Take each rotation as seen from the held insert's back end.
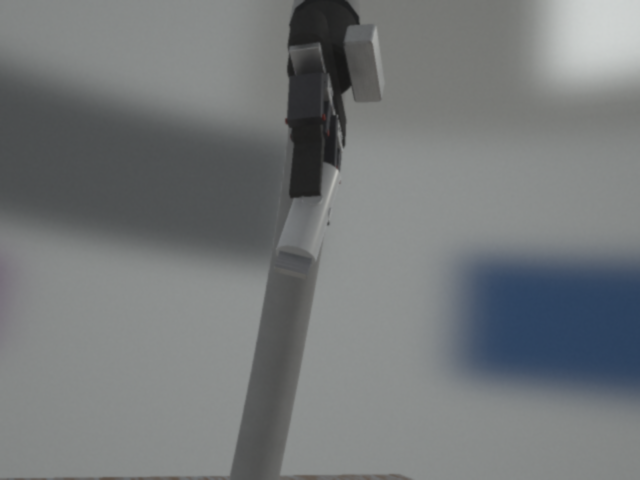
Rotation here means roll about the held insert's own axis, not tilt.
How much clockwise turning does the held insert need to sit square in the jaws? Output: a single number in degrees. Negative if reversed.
+14
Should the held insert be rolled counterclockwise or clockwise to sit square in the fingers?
clockwise
